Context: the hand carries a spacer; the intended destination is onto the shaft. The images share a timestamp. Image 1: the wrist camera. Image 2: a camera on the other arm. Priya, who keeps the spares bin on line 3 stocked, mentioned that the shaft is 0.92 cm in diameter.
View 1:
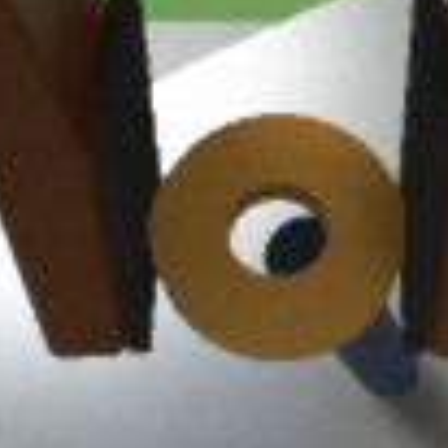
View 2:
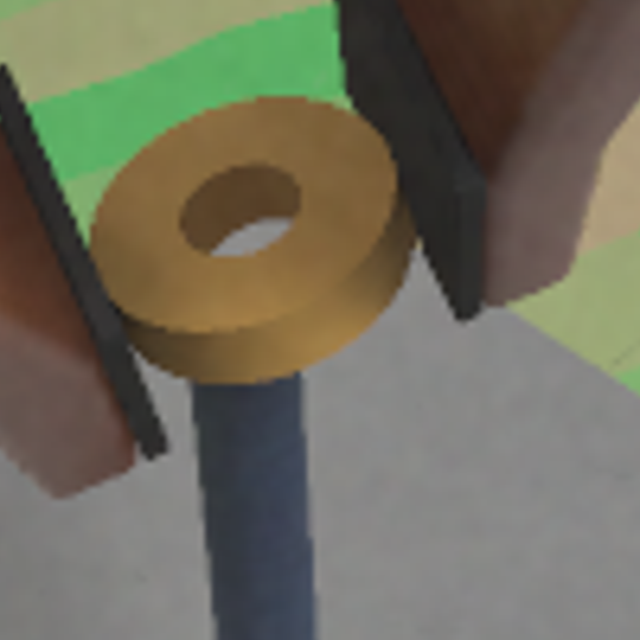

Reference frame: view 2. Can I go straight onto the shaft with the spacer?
No. Tilt the spacer's rear end 13° right, pivoting on its lower end. Move the spacer 2.1 mm left and 0.6 mm toward the camera. Then guide it straight on.

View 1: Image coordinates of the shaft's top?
(305, 253)

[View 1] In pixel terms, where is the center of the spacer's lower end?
(278, 245)

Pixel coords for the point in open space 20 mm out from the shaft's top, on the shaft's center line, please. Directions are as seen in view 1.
(260, 193)

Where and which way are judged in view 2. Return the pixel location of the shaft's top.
(239, 303)

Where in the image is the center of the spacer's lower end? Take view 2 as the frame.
(263, 265)

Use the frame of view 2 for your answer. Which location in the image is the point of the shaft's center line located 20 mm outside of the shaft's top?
(224, 112)

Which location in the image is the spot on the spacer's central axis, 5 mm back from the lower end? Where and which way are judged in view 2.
(245, 222)

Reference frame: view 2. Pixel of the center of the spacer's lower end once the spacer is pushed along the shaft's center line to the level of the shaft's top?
(265, 296)

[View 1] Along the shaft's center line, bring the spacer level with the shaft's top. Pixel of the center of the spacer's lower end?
(285, 254)
